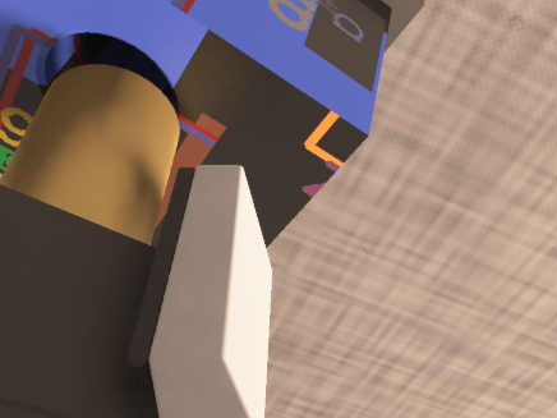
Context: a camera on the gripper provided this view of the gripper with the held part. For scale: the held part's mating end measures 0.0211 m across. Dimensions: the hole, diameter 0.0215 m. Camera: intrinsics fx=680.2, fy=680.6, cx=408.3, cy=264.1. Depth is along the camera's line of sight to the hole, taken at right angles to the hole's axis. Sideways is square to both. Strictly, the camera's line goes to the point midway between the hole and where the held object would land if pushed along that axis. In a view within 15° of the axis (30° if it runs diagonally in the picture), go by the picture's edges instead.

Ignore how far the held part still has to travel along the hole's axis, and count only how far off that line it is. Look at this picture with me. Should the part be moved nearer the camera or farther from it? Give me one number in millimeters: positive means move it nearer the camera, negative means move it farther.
+1 mm

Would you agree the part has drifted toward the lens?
No

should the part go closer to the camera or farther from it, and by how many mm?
closer to the camera, 1 mm

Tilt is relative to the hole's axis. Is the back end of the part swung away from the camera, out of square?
No

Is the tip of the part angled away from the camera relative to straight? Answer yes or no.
yes

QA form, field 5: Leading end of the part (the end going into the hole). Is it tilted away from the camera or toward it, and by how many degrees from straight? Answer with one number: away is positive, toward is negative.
6°

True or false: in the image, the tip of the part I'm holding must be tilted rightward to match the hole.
True

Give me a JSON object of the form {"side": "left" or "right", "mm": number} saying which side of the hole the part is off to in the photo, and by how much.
{"side": "right", "mm": 3}

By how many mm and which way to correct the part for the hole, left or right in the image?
3 mm left
